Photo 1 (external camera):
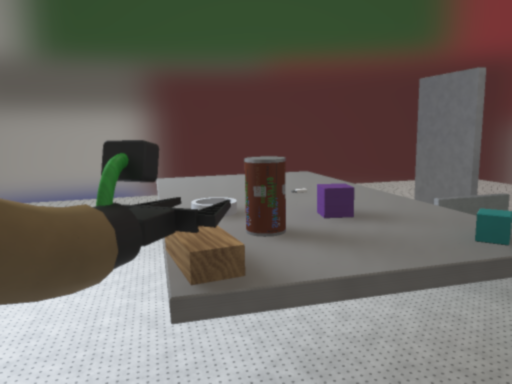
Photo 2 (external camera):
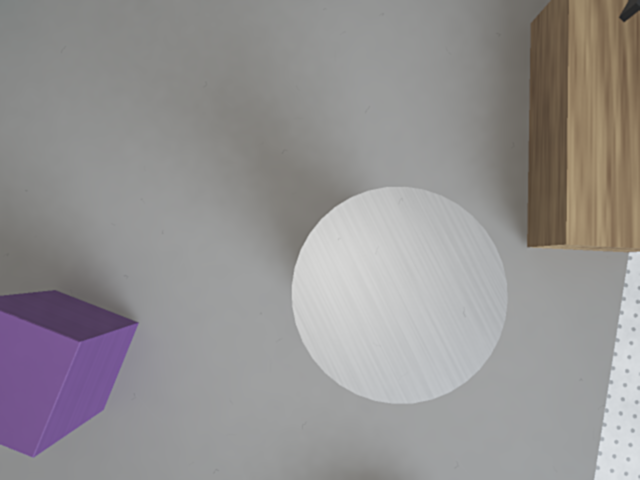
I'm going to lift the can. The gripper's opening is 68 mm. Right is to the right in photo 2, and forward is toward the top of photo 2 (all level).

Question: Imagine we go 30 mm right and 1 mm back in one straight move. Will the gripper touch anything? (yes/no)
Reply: no
